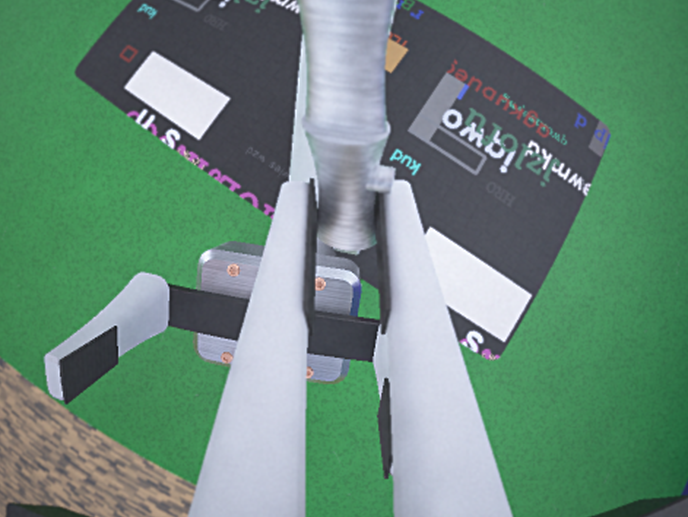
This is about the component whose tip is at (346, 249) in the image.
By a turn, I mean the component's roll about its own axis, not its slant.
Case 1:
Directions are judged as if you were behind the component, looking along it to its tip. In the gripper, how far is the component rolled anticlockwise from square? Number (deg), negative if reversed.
-14
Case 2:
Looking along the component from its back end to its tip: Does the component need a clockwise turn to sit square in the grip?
No
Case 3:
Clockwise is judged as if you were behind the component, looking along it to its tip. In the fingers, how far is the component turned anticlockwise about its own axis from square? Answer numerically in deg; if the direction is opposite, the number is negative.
-14
